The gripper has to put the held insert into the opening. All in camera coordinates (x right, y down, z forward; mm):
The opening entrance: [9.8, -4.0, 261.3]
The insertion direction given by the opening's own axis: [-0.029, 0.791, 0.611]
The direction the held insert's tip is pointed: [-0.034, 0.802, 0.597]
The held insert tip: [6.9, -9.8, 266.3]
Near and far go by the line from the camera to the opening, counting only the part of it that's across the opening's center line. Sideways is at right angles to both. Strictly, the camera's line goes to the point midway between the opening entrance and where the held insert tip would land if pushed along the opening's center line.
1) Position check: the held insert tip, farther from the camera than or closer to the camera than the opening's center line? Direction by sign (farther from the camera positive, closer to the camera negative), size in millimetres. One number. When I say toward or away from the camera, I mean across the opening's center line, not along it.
7
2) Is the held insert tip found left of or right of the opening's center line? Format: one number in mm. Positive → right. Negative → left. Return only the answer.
-3
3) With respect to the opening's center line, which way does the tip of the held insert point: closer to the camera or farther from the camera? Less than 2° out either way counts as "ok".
ok
